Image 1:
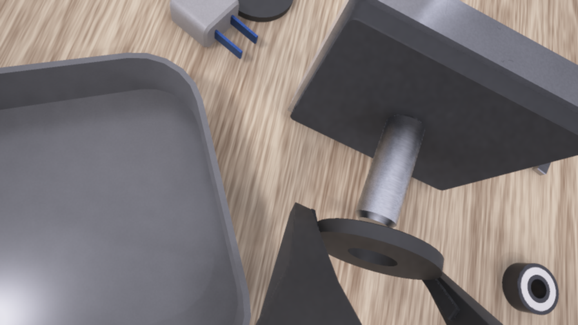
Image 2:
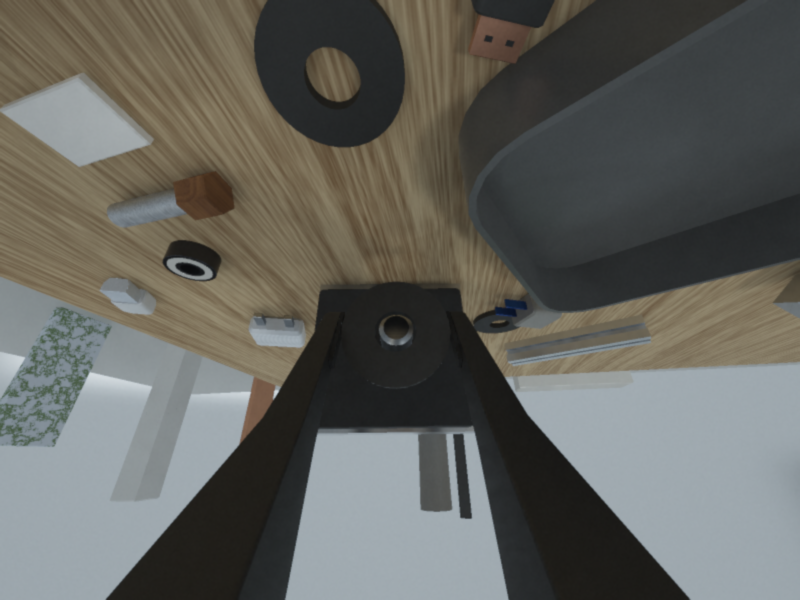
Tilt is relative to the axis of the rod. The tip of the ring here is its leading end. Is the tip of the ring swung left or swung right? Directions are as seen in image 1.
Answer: It's swung left.
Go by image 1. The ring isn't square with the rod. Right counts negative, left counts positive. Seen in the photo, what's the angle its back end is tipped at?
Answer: -4°
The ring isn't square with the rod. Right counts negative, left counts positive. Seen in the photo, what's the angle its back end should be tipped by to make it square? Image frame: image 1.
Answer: 4°
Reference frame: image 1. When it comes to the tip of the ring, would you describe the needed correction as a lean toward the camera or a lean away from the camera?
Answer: Toward
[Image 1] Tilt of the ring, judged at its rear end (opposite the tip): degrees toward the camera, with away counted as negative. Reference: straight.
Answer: 5°
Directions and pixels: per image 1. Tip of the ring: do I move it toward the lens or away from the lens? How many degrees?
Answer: Toward the lens, 5°
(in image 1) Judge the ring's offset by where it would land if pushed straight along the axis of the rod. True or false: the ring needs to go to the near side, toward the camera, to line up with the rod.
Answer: False
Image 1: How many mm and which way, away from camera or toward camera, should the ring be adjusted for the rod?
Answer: 6 mm away from the camera.
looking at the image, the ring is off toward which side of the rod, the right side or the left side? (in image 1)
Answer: the right side
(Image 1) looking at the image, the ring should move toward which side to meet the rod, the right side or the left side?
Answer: the left side
